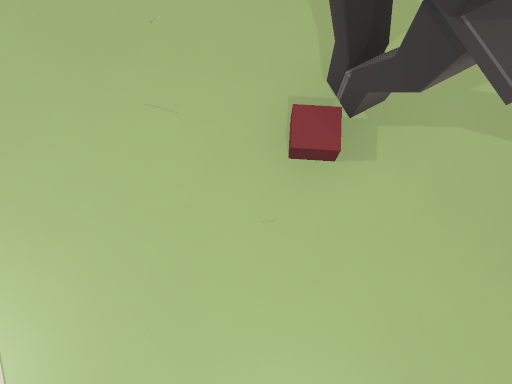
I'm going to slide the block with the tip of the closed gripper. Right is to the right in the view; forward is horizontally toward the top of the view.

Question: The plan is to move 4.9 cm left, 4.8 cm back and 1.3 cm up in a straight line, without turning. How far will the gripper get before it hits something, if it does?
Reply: About 0.3 cm
